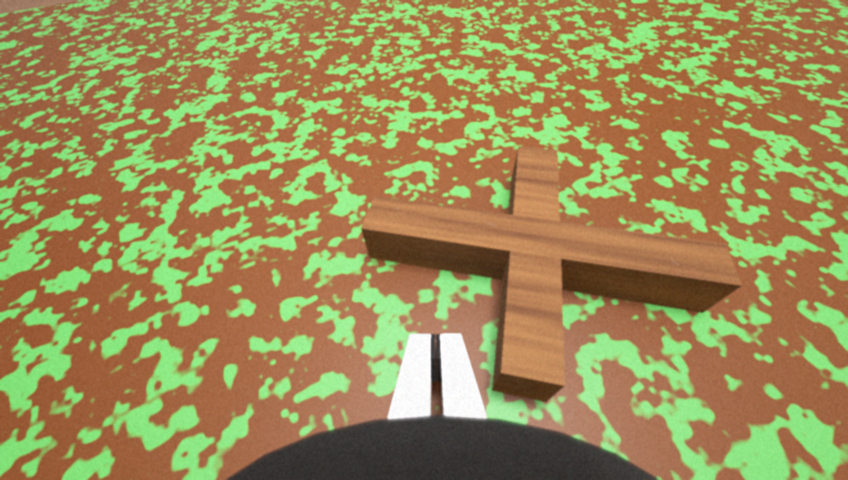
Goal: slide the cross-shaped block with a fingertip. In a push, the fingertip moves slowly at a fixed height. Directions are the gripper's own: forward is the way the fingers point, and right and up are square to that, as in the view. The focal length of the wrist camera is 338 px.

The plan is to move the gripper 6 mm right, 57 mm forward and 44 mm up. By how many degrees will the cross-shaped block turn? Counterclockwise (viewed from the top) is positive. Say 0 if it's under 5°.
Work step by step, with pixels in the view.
The push goes from (435, 344) to (444, 198).
In the view, it goes mostly up.
The center of mass is at (529, 251).
The push's line passes left of the center of mass.
Pushing up, left of the center of mass, turns it clockwise.
Answer: -30
